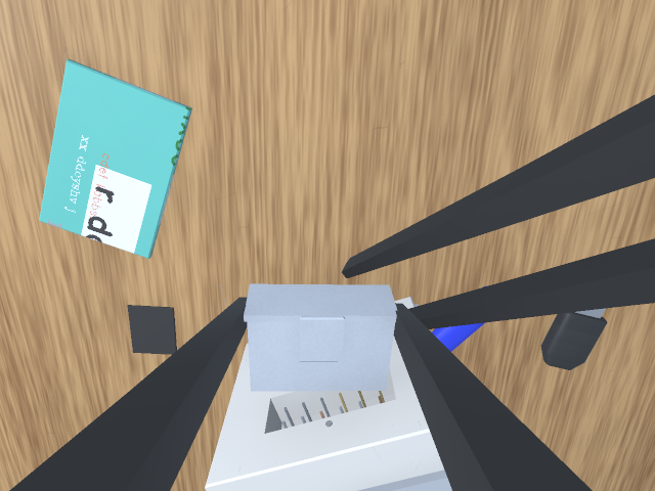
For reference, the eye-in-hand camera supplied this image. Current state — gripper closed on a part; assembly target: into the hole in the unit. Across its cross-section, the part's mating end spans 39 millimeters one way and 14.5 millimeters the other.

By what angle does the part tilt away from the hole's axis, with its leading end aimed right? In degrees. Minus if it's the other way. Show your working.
Leading end at (318, 373)
20 mm back along its center line: (320, 320)
If it were straight, that would be at (295, 319)
The difference has a component of 22.0 px right
At about 3.53 px/mm, that's 22.0 / 3.53 = 6.2 mm
Its tail end leans asin(6.2 / 20) = 18° that way, so its leading end points left
Answer: -18
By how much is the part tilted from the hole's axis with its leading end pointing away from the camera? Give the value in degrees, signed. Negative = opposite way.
11
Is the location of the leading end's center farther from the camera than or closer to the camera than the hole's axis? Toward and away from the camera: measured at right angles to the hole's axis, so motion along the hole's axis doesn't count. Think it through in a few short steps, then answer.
Leading end at (318, 373), hole at (329, 398)
Gap along the axis ≈ 7.7 mm
Pushed straight in, it lands at (326, 393)
Its miss has a component of 6.1 px farther from the camera
Scale that way ≈ 2.1 px/mm
Offset = 6.1 / 2.1 = 2.9 mm
Answer: Farther
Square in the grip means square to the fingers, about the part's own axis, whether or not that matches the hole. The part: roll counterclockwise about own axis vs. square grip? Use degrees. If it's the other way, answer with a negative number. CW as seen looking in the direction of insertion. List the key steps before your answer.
Across its leading end, its midline runs from (253, 374) to (382, 373)
Square in the fingers, that would run from (253, 371) to (382, 376)
So it's rolled about 3° counterclockwise
Answer: 3
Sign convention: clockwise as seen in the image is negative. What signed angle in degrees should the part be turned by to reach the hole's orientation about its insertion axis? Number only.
-2
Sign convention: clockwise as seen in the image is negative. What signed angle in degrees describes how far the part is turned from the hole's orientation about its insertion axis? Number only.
2
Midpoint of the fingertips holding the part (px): (320, 309)
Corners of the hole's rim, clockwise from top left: (270, 398), (389, 366), (396, 399), (264, 433)
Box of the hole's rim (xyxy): [264, 366, 396, 433]
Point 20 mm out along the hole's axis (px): (307, 345)
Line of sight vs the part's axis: 47°
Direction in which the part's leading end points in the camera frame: [-0.04, 0.89, 0.46]
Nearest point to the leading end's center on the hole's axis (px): (320, 378)
